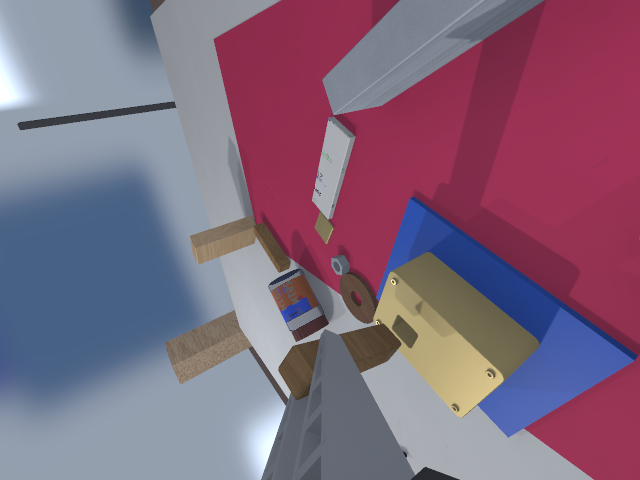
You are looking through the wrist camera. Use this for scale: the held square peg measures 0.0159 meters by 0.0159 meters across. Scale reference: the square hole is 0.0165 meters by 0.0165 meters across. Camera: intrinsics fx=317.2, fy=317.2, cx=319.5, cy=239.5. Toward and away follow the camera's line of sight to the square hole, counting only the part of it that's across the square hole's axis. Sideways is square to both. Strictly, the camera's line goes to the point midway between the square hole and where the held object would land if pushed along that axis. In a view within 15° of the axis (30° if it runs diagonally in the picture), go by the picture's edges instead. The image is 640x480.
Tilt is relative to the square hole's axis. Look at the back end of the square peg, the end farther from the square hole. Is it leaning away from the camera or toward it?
Toward it
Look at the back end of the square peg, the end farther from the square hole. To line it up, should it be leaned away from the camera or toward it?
Away
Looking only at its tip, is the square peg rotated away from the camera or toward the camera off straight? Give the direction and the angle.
Away from the camera, 29°
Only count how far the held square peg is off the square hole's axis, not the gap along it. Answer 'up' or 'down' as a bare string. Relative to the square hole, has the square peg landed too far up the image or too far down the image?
up
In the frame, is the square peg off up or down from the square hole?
up
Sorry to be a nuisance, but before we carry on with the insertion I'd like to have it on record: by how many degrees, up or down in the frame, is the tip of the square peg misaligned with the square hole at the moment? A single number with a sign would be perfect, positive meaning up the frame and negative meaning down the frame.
-8°
